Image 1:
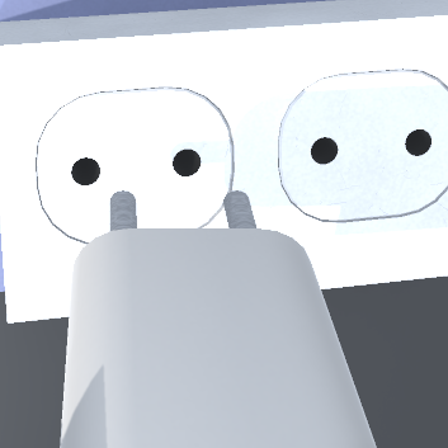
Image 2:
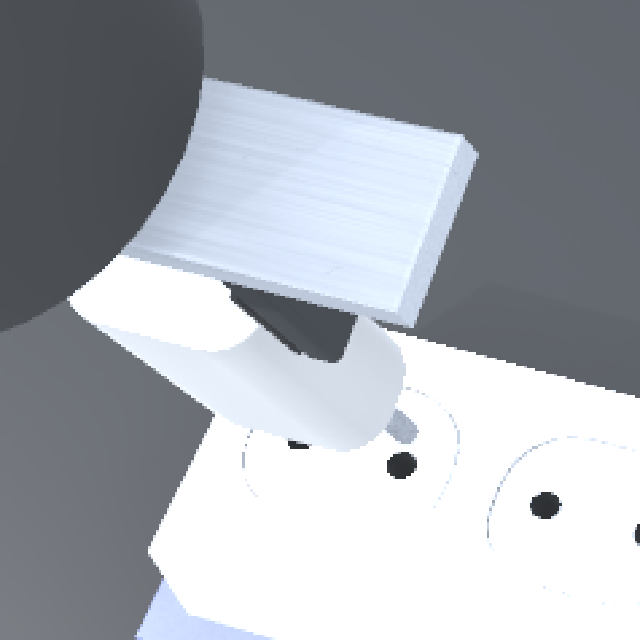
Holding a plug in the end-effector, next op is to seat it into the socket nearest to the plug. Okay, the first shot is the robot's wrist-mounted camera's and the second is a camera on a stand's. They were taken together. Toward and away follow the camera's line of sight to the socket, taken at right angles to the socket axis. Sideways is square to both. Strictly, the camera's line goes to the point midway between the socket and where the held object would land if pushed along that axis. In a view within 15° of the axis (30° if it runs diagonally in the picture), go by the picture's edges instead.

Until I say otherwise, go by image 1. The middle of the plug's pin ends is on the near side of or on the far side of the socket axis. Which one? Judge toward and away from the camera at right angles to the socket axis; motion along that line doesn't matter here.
far side

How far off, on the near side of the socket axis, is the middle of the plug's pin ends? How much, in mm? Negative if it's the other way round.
-3

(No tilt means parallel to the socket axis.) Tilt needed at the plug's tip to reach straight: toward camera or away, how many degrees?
Away, 10°

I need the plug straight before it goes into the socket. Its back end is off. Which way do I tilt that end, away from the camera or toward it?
Toward the camera.

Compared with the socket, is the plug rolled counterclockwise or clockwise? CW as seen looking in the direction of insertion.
clockwise

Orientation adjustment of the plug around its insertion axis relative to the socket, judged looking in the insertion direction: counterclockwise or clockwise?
counterclockwise

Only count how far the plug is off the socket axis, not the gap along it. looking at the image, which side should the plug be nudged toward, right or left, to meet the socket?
left

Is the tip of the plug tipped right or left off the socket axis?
right
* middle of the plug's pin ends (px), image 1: (179, 199)
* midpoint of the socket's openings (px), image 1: (136, 167)
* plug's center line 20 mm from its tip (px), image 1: (190, 286)
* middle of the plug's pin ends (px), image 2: (358, 420)
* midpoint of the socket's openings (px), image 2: (351, 451)
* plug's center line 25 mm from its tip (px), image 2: (293, 367)
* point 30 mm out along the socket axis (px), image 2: (309, 358)
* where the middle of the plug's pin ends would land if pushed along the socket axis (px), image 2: (376, 462)
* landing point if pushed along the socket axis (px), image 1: (163, 168)
